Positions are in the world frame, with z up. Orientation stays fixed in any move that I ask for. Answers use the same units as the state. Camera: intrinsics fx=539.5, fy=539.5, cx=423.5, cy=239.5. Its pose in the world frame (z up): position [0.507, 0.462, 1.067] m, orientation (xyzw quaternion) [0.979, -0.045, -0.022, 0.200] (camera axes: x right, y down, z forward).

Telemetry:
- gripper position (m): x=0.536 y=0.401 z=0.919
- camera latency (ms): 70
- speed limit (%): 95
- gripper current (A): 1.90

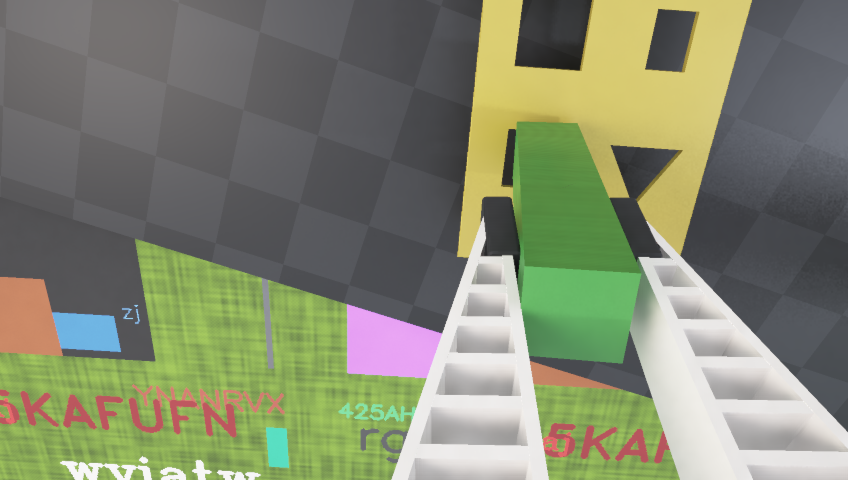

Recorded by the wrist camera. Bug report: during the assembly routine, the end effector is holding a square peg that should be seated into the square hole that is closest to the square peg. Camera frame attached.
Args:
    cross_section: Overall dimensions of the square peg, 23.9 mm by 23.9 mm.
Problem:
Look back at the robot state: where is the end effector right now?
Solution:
x=0.536 y=0.401 z=0.919

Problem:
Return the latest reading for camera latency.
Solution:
70 ms

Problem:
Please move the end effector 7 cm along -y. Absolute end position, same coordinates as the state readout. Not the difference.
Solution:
x=0.536 y=0.331 z=0.919

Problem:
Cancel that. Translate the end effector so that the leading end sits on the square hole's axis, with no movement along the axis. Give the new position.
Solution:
x=0.532 y=0.396 z=0.919
